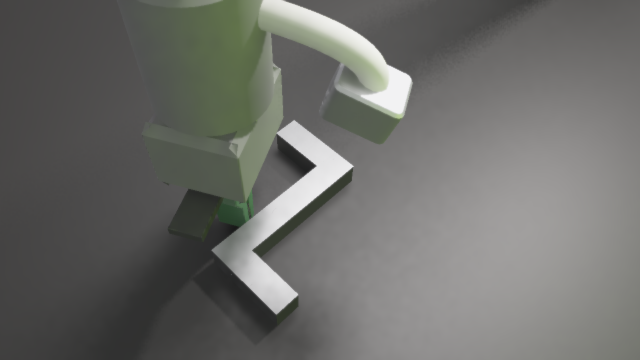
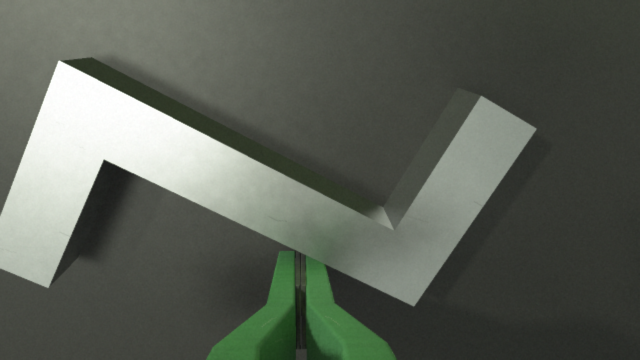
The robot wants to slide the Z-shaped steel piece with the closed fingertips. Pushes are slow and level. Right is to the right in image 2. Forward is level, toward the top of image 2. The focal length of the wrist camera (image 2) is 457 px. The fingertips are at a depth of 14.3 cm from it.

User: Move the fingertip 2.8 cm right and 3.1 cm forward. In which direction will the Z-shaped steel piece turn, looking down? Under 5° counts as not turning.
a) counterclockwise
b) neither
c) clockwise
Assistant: a

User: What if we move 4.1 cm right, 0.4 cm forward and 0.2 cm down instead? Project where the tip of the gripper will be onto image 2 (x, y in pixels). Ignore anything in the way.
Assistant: (430, 262)
